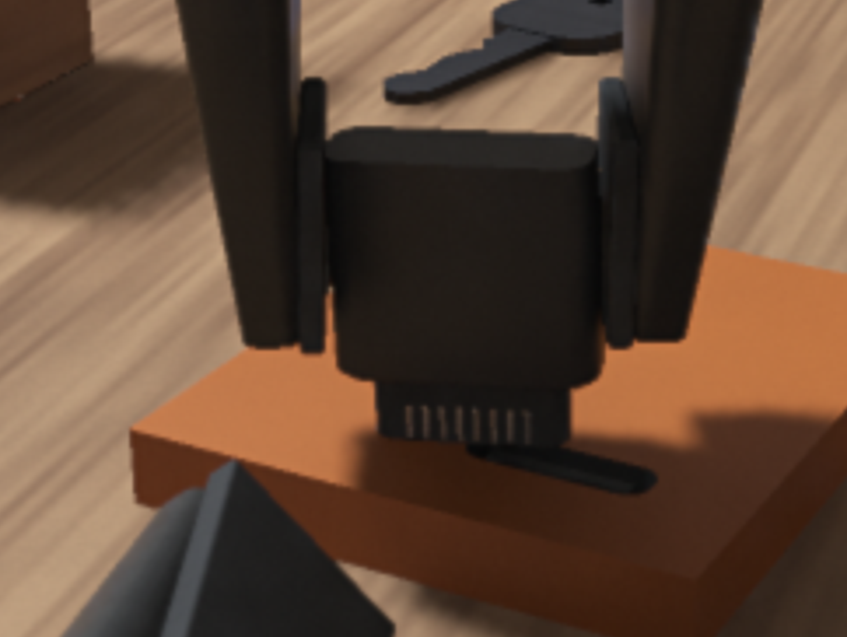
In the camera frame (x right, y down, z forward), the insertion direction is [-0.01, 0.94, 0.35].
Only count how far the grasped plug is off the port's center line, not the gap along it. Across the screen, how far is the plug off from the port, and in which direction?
8 mm to the left
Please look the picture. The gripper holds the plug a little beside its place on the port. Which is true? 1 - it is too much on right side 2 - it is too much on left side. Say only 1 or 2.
2
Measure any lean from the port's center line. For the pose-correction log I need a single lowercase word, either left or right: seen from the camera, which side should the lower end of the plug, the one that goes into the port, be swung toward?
left
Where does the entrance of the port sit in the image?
[560, 463]
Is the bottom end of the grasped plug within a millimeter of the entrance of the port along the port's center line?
yes
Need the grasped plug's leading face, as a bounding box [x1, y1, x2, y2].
[377, 414, 571, 448]
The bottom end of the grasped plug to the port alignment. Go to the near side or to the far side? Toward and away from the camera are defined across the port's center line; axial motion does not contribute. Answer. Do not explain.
near side
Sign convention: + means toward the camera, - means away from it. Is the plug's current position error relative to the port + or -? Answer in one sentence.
The error is -.
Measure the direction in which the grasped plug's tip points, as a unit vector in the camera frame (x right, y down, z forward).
[0.01, 0.92, 0.39]
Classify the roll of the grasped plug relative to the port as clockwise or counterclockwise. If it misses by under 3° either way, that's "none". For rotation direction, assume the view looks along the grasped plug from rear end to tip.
counterclockwise
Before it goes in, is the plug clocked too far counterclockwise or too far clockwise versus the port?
counterclockwise
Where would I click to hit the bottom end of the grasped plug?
[474, 431]
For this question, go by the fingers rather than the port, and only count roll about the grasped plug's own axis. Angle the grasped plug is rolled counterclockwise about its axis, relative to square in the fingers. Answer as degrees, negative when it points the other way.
-14
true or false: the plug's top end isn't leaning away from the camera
true
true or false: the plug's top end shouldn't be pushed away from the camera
false
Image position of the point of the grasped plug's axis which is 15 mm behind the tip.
[467, 292]
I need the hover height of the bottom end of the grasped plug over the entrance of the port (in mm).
1 mm
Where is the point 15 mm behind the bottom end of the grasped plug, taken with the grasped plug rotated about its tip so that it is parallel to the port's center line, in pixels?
[471, 289]
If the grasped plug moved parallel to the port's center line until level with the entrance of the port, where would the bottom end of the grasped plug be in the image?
[474, 436]
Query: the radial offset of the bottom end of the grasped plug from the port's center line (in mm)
10 mm
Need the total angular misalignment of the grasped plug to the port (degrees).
2°
